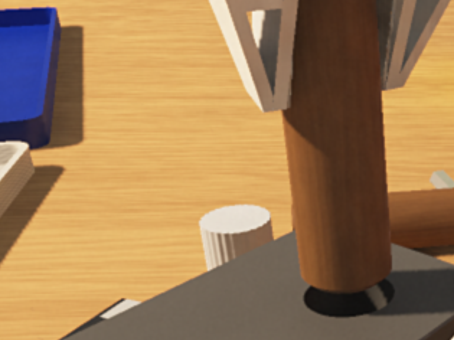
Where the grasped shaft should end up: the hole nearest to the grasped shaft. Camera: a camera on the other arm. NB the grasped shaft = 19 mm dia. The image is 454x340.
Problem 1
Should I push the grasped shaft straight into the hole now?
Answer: Yes. It's lined up and straight, so guide it straight in.

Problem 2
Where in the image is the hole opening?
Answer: (349, 293)

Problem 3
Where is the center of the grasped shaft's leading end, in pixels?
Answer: (347, 275)

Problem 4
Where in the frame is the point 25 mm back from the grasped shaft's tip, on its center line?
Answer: (337, 165)

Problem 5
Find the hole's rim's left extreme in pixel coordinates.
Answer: (303, 298)

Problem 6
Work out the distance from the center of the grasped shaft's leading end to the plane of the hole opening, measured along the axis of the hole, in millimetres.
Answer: 4.7

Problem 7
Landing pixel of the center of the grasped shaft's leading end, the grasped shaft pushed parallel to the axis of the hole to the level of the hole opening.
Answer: (349, 294)
